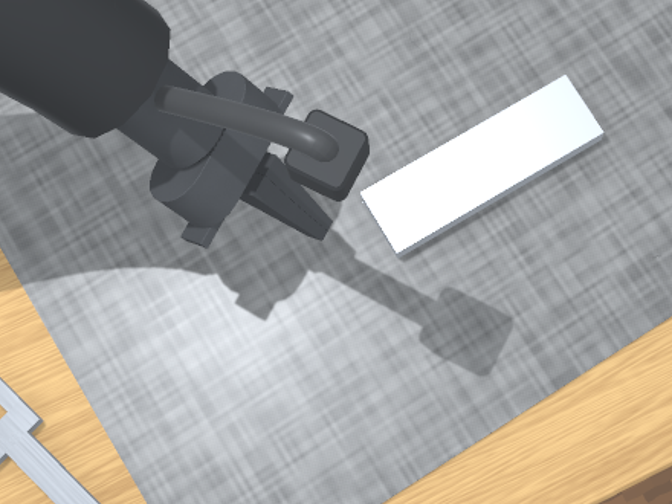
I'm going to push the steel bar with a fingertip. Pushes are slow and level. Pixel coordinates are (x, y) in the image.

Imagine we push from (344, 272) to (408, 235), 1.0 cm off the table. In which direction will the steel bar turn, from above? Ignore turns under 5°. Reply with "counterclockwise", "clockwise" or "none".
none
